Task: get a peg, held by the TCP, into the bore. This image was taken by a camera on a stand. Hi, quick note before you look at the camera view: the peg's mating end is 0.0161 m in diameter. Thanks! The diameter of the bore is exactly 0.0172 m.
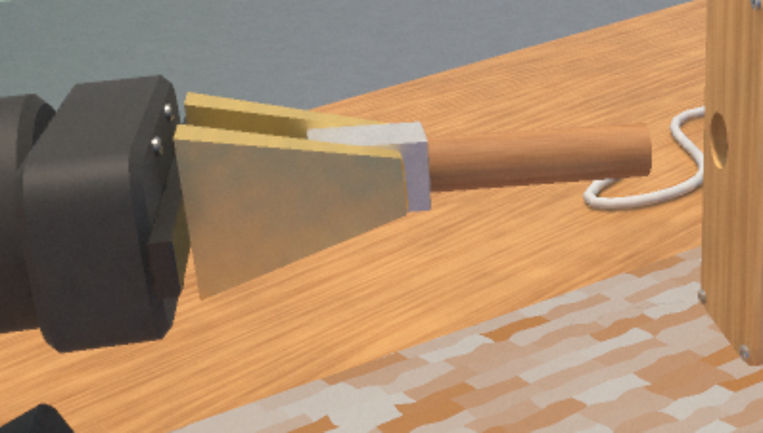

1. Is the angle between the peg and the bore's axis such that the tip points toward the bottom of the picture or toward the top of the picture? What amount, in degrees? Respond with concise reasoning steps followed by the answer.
Tip at [645, 149]
50 mm back along its center line: [478, 161]
If it were straight, that would be at [478, 161]
The difference has a component of 0.4 px toward the top of the picture
At about 3.43 px/mm, that's 0.4 / 3.43 = 0.1 mm
Its rear end leans asin(0.1 / 50) = 0° that way
Answer: 0 degrees
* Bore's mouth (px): [718, 140]
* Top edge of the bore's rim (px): [716, 111]
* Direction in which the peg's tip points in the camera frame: [0.98, -0.07, 0.17]
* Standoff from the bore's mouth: 22.3 mm
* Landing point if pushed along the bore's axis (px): [716, 144]
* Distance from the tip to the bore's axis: 2.7 mm
